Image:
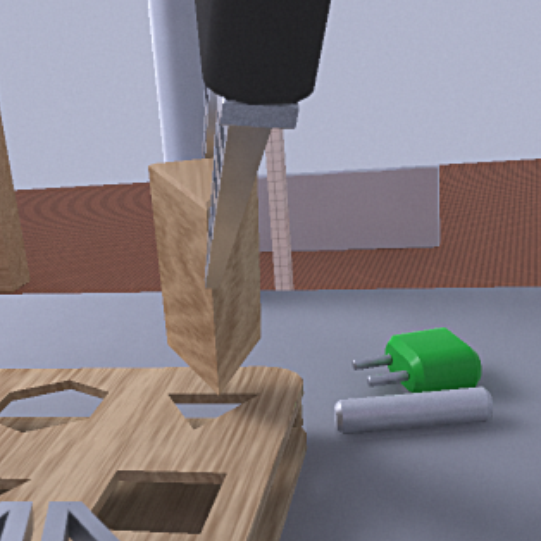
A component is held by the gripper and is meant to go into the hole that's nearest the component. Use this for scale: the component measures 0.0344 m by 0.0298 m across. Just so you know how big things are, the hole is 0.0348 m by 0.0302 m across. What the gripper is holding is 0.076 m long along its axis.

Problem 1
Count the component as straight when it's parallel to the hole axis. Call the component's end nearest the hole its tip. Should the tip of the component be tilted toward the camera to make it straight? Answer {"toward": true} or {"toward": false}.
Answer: {"toward": true}
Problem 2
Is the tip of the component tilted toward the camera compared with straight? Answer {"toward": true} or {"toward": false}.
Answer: {"toward": false}
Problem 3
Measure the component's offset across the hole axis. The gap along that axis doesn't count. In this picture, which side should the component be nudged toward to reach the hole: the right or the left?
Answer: It should be nudged toward the left.
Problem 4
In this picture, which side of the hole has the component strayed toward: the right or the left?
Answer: It has strayed toward the right.
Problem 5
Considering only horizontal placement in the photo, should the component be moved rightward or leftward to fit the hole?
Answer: It should be moved leftward.
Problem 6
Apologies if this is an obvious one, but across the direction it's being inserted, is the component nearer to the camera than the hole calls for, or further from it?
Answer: further
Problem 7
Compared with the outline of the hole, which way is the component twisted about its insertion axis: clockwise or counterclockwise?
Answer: It's twisted counterclockwise.
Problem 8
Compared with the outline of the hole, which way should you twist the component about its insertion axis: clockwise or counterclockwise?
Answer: Twist it clockwise.
